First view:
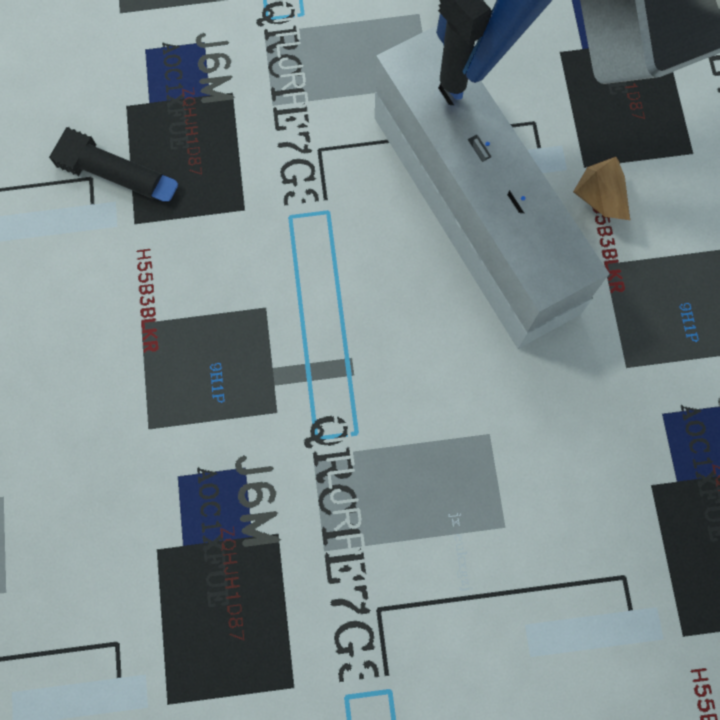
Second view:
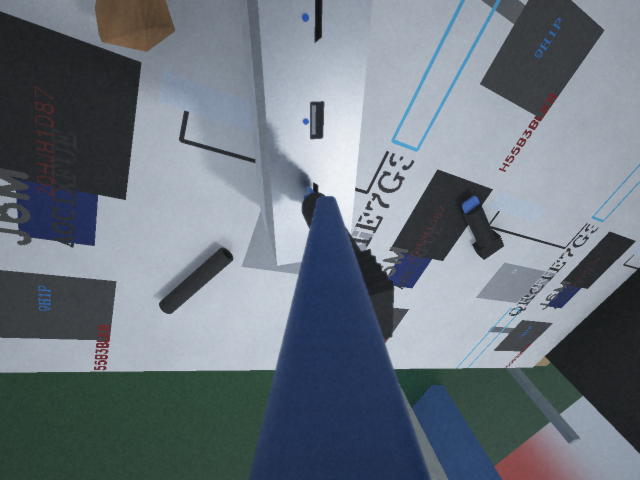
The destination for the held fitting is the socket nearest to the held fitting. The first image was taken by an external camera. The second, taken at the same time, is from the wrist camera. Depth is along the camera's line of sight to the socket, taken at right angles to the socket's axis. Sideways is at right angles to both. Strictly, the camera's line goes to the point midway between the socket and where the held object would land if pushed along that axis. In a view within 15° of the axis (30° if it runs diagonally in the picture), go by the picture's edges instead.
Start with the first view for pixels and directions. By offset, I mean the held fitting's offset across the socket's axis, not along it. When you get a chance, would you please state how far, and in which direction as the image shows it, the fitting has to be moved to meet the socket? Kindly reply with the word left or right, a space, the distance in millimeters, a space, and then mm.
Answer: left 2.5 mm
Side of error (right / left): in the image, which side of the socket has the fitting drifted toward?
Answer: Right
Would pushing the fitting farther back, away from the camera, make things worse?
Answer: Yes
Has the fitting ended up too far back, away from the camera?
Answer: Yes
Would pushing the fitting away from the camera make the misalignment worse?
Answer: Yes
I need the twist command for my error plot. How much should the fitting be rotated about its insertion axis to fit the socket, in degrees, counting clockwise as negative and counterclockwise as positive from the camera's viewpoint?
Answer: -8°
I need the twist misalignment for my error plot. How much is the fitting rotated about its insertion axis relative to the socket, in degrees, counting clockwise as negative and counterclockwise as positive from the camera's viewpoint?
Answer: 8°
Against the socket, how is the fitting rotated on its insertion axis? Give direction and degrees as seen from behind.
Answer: Anticlockwise 8°
